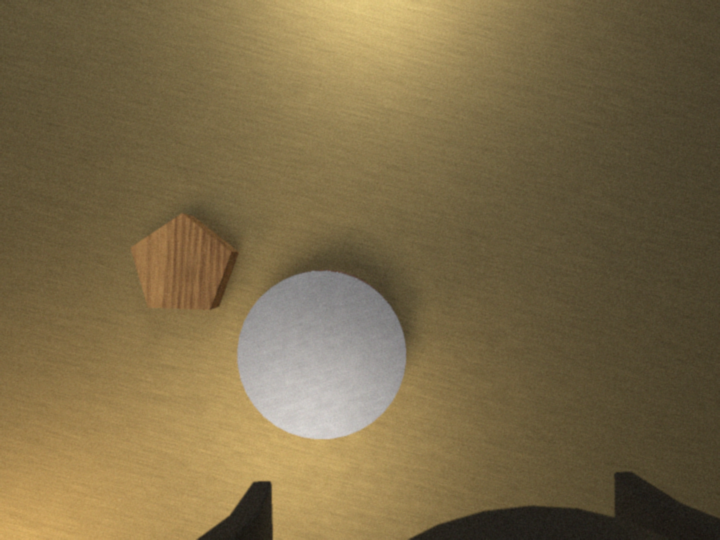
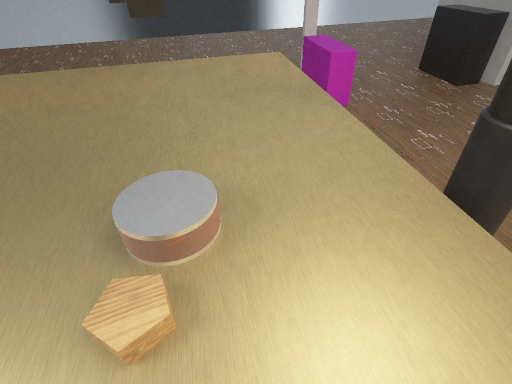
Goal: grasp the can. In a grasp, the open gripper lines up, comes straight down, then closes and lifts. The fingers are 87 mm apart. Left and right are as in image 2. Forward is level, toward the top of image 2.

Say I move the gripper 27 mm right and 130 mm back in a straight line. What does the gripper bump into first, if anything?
Nothing
